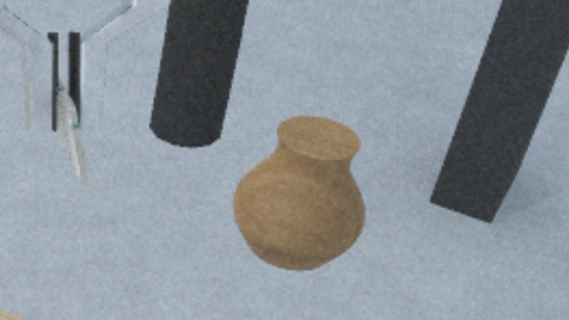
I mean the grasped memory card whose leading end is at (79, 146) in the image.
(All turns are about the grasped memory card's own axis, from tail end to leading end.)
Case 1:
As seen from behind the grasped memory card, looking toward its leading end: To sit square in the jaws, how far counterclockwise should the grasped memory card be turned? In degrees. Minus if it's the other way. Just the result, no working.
14

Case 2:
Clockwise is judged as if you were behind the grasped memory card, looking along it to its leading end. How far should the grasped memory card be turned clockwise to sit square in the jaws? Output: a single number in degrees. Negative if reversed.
-14

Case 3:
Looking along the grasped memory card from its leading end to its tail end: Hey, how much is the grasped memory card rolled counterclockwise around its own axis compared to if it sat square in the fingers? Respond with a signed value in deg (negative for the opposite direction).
14

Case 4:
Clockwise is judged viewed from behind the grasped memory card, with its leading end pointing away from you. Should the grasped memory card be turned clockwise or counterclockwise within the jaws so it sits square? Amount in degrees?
14 degrees counterclockwise
